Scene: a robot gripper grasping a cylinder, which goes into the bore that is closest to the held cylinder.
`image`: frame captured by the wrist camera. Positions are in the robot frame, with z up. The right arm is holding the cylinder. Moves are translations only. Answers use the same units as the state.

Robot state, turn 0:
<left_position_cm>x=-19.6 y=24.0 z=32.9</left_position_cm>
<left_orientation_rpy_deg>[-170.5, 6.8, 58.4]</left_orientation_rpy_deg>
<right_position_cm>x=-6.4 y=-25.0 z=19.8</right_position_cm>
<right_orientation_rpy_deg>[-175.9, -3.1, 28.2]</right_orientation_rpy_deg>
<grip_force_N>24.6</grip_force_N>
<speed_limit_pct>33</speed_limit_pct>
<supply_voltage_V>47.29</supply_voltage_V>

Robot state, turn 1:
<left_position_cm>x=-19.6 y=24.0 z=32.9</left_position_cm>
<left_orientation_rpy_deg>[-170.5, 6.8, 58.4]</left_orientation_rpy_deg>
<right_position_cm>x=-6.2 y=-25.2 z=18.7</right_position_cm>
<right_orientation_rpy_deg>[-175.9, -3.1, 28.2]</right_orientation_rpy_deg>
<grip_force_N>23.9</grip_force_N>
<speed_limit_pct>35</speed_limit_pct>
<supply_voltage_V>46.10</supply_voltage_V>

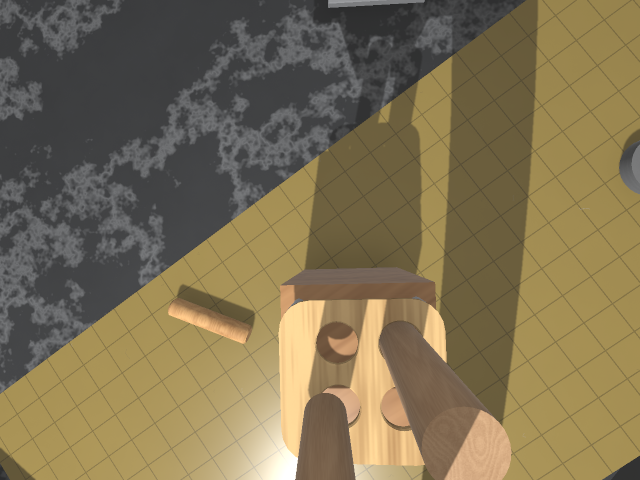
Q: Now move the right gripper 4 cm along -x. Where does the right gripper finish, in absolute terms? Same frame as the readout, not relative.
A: x=-10.2 y=-25.2 z=18.7
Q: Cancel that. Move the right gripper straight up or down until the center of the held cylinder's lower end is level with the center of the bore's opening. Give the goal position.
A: x=-6.2 y=-25.2 z=18.1
